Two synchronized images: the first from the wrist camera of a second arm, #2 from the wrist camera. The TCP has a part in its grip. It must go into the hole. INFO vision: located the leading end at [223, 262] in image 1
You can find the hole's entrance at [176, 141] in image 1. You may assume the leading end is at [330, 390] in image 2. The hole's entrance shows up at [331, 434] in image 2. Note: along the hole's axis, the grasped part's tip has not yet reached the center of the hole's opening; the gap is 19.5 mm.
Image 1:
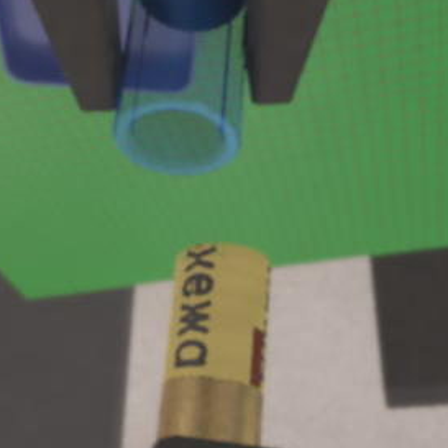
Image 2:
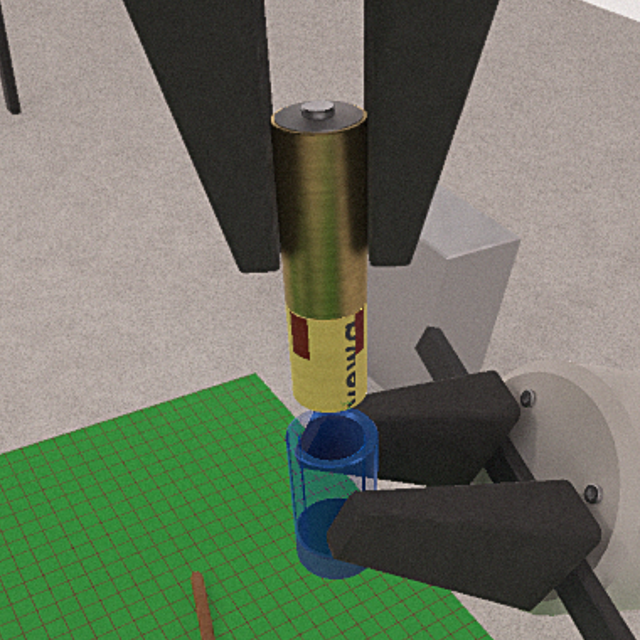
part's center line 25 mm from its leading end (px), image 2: [325, 272]
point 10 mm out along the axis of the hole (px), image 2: [330, 398]
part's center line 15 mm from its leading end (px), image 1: [215, 357]
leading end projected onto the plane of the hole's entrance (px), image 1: [231, 153]
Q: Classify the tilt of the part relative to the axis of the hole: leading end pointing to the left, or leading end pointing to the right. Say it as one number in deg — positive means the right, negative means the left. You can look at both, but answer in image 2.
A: 0.0
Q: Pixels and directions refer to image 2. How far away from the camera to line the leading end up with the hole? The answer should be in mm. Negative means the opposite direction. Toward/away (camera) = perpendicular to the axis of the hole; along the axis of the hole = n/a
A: 9
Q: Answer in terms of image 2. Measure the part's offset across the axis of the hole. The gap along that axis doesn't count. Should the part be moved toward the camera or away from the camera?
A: away from the camera
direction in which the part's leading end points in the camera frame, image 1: [0.11, -0.92, 0.37]
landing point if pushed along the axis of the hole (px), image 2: [332, 463]
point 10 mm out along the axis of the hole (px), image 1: [170, 196]
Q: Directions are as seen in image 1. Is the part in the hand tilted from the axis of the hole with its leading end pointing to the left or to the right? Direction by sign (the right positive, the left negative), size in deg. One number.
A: 1.0
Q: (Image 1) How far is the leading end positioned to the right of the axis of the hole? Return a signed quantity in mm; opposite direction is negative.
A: 9
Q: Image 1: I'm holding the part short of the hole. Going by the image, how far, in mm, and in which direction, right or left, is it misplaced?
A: 9 mm, right
